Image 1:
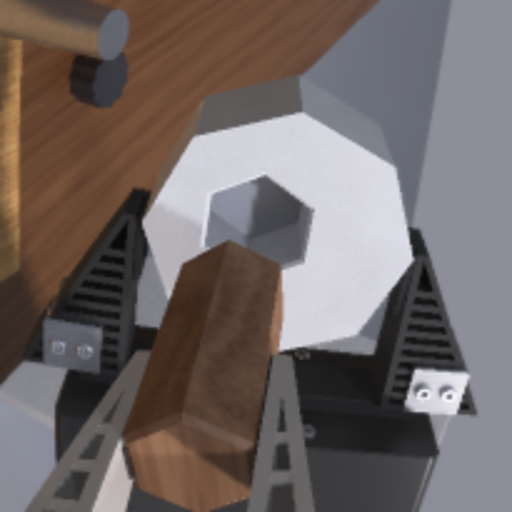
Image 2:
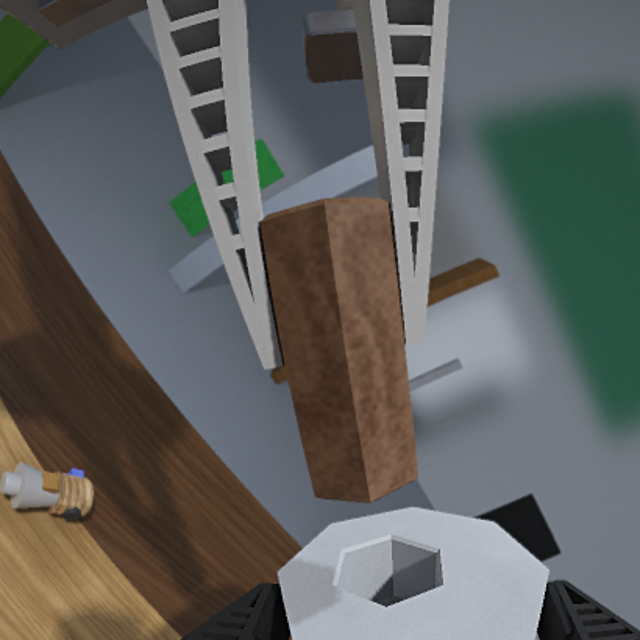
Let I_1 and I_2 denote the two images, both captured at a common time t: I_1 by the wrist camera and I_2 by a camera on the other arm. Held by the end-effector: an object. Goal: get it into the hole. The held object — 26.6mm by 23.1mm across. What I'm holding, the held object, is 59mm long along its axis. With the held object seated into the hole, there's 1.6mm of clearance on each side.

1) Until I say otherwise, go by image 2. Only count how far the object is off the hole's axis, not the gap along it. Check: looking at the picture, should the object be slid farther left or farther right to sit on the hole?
Farther right
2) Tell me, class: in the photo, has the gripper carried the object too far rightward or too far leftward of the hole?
It has carried it too far leftward.
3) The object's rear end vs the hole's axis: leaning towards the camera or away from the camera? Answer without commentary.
Towards
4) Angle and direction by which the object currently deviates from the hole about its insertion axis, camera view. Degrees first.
12° counterclockwise
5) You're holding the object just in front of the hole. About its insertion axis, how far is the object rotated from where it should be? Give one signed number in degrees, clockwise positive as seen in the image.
-12°
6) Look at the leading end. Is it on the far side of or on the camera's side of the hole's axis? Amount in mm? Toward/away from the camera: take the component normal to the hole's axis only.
2 mm to the camera's side
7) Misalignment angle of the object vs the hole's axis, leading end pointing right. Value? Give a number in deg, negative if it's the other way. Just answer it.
5
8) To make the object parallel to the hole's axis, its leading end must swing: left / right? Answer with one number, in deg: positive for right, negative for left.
-5
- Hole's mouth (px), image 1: (256, 228)
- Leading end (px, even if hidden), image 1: (234, 285)
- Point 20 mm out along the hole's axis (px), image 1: (255, 265)
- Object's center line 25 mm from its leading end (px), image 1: (218, 351)
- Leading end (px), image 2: (364, 477)
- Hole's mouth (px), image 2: (388, 566)
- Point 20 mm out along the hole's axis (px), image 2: (385, 500)
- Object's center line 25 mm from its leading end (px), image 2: (347, 373)
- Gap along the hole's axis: 27 mm
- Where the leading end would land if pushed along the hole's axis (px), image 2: (371, 571)
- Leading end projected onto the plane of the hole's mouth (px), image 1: (238, 233)
